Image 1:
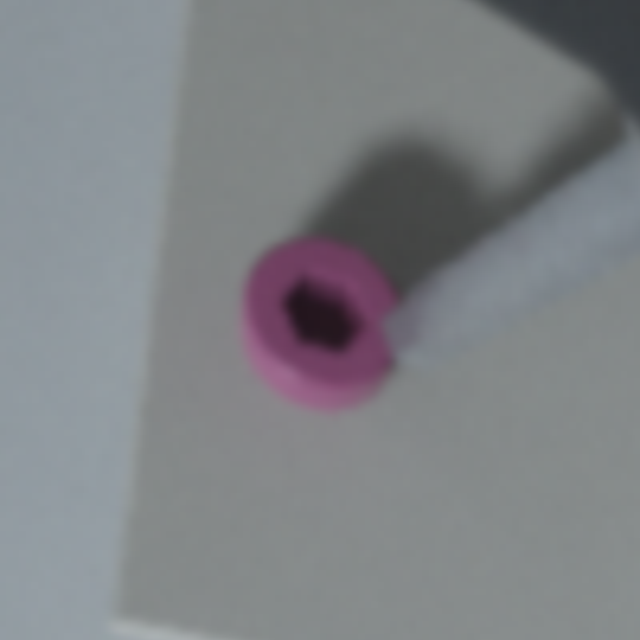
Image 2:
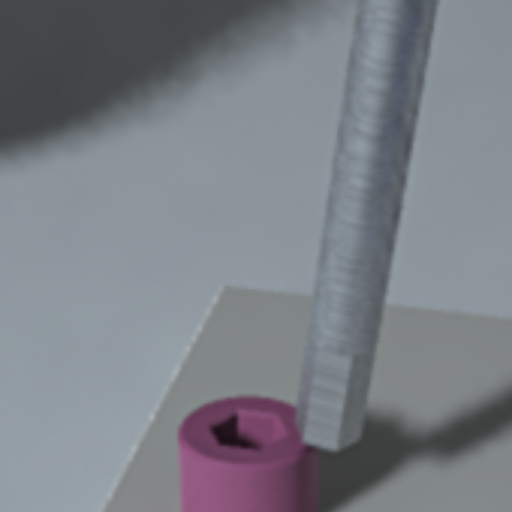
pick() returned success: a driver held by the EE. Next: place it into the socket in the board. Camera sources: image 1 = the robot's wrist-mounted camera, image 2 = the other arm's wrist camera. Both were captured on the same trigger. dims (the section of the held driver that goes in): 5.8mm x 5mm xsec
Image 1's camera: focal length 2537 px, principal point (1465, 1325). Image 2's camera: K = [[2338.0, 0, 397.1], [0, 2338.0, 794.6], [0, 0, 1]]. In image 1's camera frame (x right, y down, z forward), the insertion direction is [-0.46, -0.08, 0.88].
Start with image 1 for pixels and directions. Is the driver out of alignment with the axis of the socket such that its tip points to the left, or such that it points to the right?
left

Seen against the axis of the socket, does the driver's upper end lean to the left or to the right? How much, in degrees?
8.8° right
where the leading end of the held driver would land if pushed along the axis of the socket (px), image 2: (326, 439)
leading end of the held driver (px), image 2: (326, 433)
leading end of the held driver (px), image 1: (416, 334)
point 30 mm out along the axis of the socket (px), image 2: (242, 90)
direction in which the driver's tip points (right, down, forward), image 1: [-0.57, -0.16, 0.80]
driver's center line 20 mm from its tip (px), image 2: (360, 228)
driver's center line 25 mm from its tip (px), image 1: (496, 284)
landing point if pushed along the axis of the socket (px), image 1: (415, 336)
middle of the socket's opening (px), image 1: (325, 311)
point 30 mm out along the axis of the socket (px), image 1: (352, 197)
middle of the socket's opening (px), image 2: (247, 429)

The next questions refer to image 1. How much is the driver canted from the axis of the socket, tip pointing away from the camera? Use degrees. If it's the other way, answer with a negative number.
2.6
